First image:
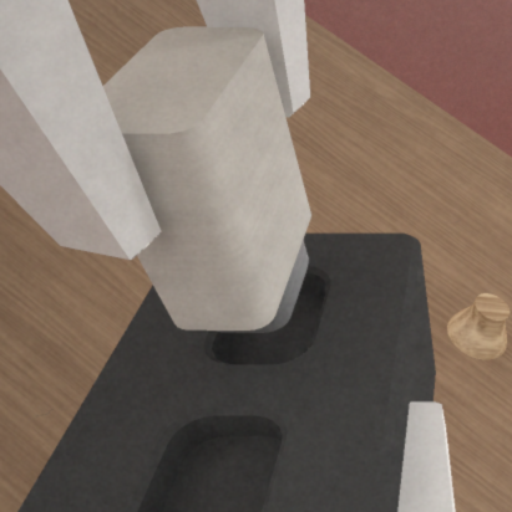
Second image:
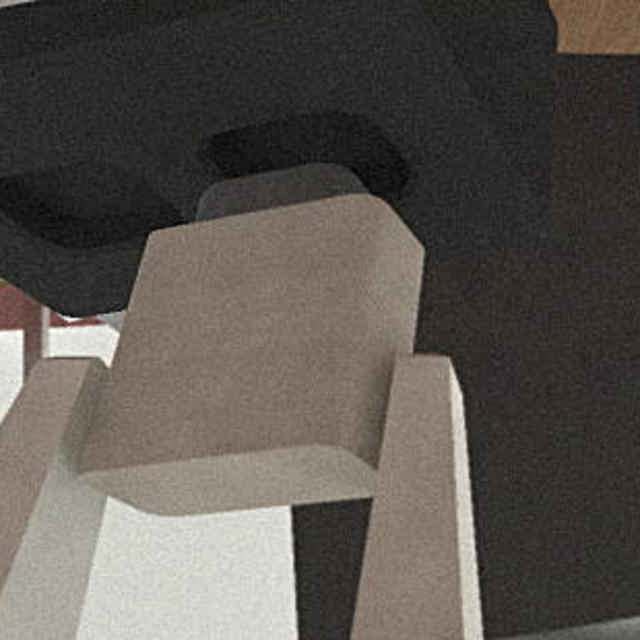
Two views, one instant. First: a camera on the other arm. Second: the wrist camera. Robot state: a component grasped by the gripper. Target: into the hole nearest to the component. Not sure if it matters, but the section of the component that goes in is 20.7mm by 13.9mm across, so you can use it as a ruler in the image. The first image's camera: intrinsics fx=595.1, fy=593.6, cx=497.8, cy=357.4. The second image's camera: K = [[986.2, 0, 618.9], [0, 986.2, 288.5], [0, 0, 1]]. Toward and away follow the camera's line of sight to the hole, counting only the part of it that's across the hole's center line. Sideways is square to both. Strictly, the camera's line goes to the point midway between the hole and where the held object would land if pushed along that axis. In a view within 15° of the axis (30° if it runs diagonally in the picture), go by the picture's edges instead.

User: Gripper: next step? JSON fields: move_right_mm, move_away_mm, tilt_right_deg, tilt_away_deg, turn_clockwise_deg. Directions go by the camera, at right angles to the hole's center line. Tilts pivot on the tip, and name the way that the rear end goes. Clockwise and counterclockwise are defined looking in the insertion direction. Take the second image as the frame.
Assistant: {"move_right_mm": 0.6, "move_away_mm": -0.5, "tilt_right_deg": 0, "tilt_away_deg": 0, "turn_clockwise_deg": 0}
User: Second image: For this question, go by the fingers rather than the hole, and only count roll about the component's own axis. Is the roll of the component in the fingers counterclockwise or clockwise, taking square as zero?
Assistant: counterclockwise
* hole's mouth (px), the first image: (270, 311)
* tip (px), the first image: (260, 291)
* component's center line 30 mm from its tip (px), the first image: (195, 121)
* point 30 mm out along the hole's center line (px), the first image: (209, 155)
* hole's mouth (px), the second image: (309, 169)
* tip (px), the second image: (296, 204)
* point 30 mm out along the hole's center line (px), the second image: (264, 383)
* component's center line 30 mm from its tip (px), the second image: (250, 428)
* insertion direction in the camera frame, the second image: [0.00, -0.85, 0.53]
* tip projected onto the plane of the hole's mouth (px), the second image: (303, 170)
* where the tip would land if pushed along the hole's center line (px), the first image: (269, 314)
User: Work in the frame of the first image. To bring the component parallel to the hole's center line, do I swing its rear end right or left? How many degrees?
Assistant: 0°
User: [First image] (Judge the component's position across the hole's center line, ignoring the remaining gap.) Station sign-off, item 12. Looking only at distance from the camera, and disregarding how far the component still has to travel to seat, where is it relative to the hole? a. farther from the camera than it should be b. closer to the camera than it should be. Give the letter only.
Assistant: b
